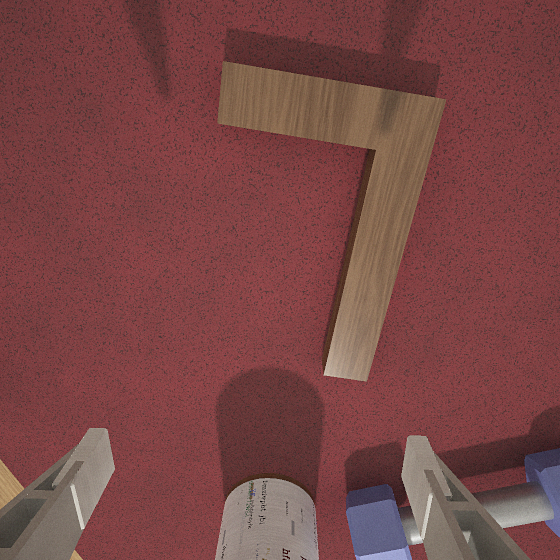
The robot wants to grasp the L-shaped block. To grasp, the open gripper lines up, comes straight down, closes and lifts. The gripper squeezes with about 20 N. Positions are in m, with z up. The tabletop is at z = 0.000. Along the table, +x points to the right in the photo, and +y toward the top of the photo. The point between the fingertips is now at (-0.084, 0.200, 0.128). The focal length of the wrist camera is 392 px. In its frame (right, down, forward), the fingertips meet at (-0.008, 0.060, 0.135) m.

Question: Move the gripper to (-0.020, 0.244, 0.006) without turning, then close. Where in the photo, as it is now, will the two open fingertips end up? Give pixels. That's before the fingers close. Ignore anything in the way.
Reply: (294, 236) and (466, 238)

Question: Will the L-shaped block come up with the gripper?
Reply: Yes

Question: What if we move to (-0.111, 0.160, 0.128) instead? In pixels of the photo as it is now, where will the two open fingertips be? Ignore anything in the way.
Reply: (57, 526) and (319, 534)

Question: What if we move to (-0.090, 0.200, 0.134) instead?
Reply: (86, 462) and (390, 470)

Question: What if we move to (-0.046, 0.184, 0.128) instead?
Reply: (223, 485) and (507, 492)

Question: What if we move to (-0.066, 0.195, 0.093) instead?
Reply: (188, 395) and (422, 400)

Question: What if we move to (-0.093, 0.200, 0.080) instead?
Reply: (136, 369) and (355, 373)

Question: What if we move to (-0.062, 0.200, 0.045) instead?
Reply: (215, 333) and (402, 336)

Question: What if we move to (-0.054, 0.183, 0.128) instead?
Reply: (201, 486) and (483, 494)

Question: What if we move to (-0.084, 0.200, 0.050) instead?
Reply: (174, 337) and (364, 341)
